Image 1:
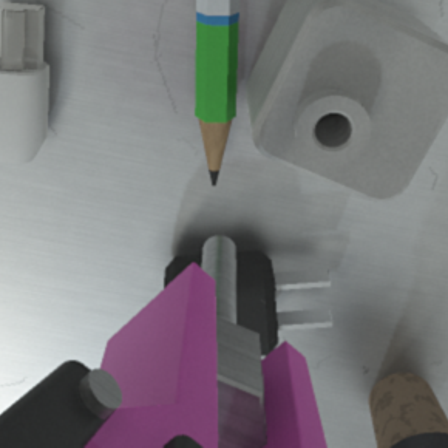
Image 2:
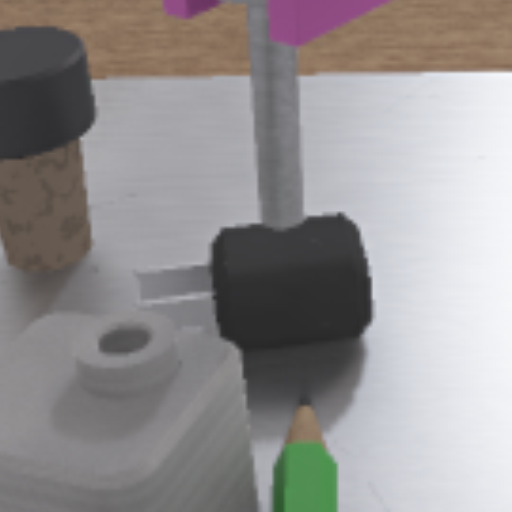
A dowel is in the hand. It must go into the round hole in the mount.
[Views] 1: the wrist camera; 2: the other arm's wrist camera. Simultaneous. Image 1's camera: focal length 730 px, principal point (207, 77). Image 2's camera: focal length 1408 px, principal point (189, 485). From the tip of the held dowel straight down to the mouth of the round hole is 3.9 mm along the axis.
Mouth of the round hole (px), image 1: (333, 131)
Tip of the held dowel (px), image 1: (219, 250)
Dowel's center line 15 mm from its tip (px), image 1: (218, 286)
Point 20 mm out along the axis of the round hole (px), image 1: (351, 169)
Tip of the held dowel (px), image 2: (282, 217)
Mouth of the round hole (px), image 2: (123, 337)
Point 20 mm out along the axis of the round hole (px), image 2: (101, 218)
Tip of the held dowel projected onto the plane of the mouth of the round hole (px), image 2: (284, 239)
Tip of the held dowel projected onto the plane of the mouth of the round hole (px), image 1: (219, 241)
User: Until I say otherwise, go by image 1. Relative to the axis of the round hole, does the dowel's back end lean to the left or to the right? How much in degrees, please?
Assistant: Left, 2°
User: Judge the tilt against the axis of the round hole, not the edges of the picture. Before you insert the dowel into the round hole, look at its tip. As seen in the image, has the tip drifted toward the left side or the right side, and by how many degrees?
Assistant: The right side, 2 degrees
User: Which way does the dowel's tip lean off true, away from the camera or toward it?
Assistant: Away
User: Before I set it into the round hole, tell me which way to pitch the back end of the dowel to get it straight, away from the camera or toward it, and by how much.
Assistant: Away from the camera by 3°
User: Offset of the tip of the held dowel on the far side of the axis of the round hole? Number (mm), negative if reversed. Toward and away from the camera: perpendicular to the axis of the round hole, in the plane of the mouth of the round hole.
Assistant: 20.6
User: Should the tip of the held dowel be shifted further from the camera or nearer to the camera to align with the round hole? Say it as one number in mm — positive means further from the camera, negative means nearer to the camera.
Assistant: -20.6
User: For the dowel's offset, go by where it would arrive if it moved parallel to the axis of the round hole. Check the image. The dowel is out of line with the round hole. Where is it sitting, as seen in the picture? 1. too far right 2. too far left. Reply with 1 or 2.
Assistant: 2
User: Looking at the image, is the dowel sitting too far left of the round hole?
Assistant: Yes
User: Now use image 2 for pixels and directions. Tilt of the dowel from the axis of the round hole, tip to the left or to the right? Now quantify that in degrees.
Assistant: Left, 2°
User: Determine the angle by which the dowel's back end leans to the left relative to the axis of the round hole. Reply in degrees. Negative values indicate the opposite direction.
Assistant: -2
